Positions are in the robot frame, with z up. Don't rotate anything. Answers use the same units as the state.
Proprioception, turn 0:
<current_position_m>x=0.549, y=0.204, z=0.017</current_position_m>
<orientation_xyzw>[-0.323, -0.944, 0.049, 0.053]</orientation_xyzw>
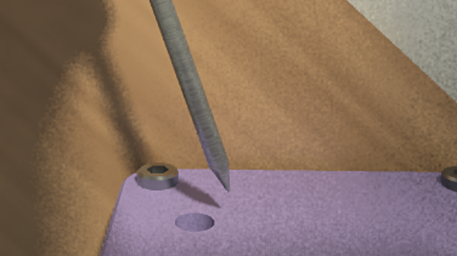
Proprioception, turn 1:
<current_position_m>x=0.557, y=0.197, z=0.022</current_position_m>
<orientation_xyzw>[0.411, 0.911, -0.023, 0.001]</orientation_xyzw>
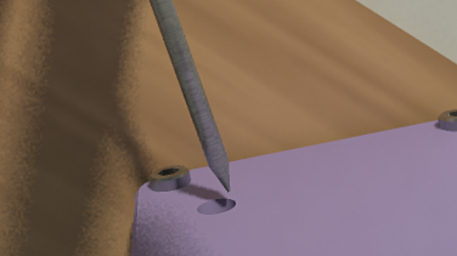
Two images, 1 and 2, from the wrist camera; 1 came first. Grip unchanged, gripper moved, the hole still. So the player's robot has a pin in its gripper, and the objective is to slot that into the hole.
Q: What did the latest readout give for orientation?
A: [0.411, 0.911, -0.023, 0.001]

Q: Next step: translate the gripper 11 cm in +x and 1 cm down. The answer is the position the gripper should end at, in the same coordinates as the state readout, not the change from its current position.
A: x=0.667, y=0.197, z=0.012

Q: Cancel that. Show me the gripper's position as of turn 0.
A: x=0.549, y=0.204, z=0.017

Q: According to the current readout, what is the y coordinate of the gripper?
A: 0.197 m
